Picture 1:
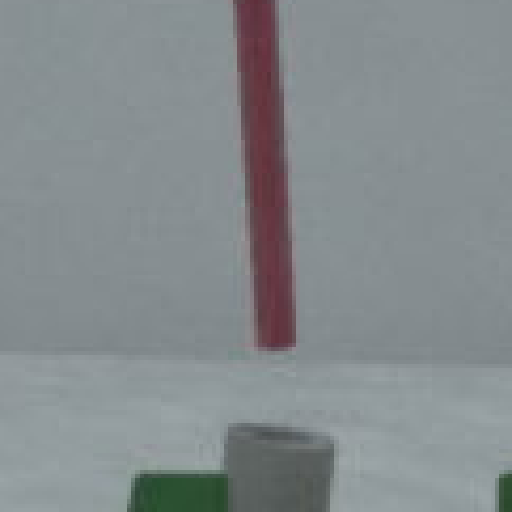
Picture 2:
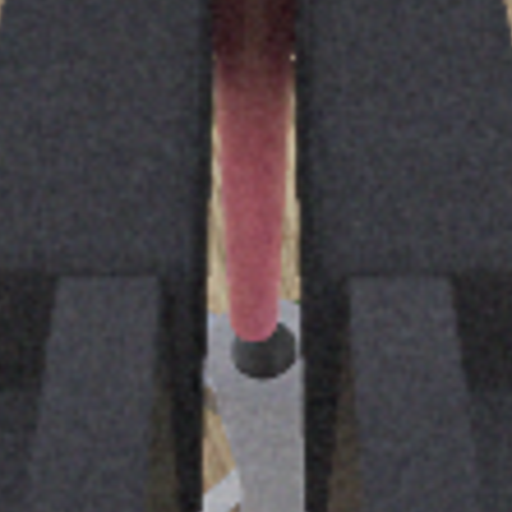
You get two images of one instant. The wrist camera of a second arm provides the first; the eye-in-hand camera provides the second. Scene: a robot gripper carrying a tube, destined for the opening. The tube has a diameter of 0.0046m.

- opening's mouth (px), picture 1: (282, 435)
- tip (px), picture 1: (276, 343)
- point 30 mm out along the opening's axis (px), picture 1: (315, 166)
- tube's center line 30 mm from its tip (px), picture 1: (259, 73)
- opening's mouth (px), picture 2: (264, 349)
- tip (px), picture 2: (253, 317)
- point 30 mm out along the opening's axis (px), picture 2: (229, 181)
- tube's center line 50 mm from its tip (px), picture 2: (253, 87)
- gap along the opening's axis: 10.2 mm
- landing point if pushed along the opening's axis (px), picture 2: (264, 367)
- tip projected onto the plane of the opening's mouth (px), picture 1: (265, 435)

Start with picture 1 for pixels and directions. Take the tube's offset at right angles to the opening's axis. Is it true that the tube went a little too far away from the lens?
No

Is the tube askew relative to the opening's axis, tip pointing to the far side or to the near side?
far side

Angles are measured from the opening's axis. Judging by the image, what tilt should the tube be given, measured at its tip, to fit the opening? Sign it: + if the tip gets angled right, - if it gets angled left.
-10°

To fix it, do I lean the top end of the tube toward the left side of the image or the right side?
Right side
